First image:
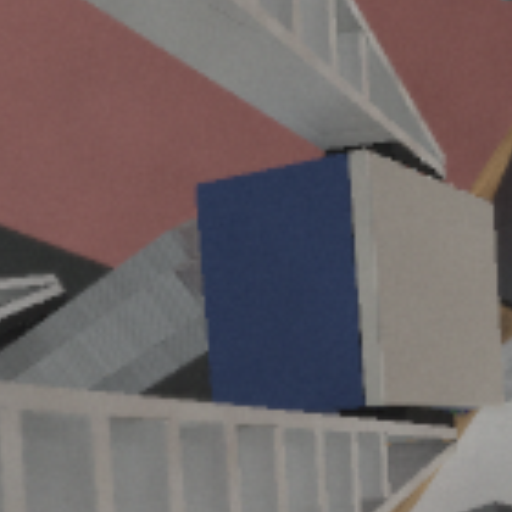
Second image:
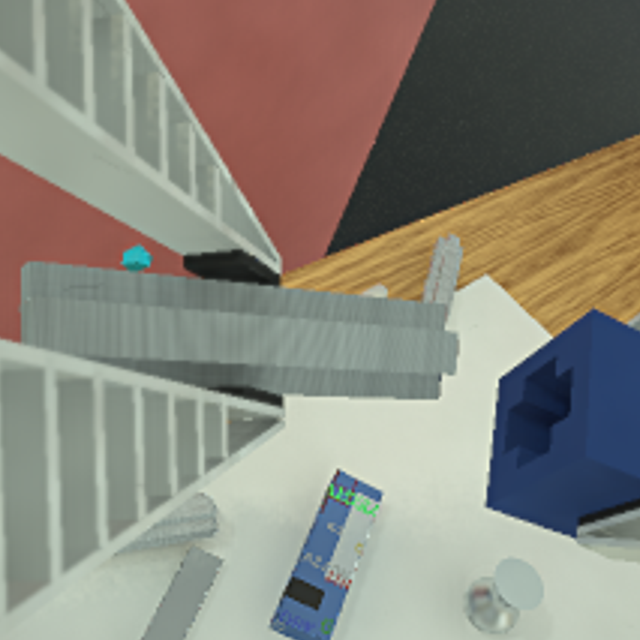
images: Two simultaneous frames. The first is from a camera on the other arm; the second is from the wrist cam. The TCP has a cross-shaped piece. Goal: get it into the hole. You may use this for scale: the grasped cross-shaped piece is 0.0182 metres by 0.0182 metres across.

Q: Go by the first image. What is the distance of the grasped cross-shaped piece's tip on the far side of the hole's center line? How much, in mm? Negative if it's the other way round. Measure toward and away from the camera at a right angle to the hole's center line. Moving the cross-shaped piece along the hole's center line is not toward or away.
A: +10

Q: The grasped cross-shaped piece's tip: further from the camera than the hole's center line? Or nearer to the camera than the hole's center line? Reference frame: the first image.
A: Further

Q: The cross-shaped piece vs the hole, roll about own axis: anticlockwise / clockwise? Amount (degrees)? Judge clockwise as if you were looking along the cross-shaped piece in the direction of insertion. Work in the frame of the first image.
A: Clockwise, 28°

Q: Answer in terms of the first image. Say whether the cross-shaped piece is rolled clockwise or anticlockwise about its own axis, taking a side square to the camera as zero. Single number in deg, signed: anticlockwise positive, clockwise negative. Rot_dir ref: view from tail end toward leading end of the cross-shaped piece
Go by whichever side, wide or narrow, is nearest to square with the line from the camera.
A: +2

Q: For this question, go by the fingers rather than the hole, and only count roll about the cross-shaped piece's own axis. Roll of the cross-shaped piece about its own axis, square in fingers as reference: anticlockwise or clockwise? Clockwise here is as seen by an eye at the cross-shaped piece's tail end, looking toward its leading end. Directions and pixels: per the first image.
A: Clockwise

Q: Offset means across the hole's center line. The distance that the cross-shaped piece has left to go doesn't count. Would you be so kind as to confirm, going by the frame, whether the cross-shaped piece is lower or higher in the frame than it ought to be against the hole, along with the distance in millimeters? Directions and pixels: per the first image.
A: Higher, 8 mm

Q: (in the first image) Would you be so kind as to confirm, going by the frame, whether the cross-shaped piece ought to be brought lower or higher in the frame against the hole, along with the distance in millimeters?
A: Lower, 8 mm

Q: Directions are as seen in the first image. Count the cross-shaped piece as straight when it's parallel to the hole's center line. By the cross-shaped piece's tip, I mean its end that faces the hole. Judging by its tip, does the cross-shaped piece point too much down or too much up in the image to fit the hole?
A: up

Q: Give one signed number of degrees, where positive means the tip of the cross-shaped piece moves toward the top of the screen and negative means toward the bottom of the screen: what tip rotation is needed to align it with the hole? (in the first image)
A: -20
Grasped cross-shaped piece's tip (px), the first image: (221, 270)
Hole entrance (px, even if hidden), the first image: (284, 313)
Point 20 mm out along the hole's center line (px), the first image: (186, 325)
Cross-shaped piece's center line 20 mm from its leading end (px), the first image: (143, 323)
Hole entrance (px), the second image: (536, 412)
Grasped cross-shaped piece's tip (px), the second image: (434, 352)
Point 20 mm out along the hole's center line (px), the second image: (447, 375)
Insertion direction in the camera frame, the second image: [0.88, 0.30, 0.36]
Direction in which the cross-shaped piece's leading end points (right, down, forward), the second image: [0.88, -0.03, 0.48]
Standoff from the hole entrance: 20 mm
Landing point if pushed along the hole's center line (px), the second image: (516, 387)
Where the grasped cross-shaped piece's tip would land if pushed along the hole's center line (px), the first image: (316, 256)

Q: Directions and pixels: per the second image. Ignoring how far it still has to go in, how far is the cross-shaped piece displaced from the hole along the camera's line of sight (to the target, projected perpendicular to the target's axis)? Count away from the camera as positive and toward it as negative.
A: +12 mm

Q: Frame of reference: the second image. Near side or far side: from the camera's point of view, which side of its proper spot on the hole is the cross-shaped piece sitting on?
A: Far side
